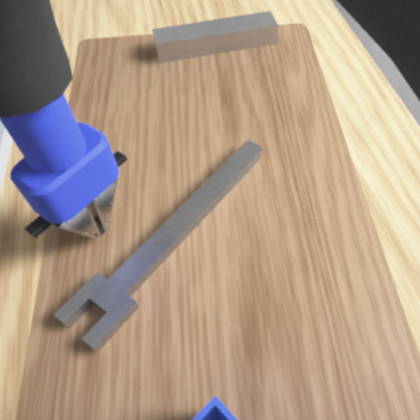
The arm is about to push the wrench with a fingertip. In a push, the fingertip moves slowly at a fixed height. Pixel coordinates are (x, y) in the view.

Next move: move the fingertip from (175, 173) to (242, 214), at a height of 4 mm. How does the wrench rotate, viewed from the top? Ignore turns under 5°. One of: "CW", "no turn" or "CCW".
CW

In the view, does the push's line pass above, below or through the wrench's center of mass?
Above it

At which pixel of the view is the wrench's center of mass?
(169, 236)

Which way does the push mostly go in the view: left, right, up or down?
right
